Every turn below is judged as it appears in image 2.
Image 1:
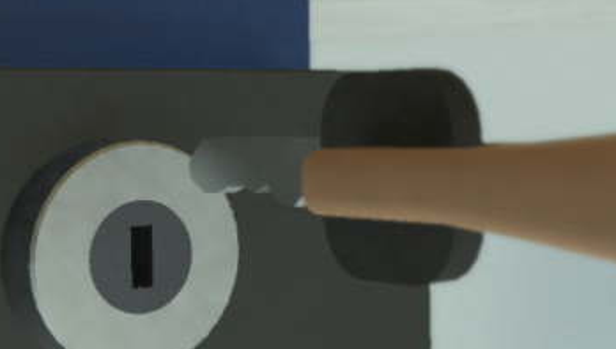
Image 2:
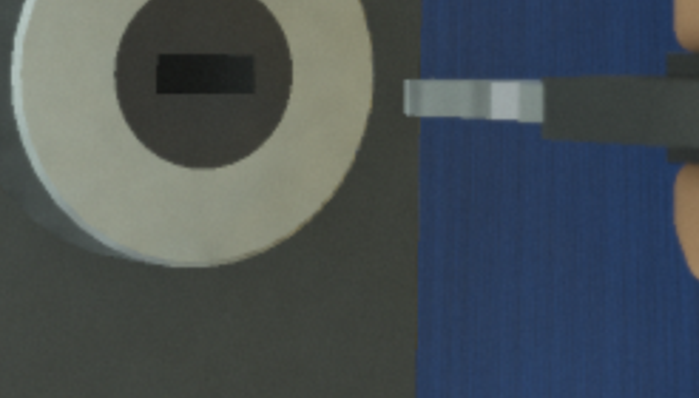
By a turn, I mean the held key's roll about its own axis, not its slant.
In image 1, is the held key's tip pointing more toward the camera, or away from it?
away
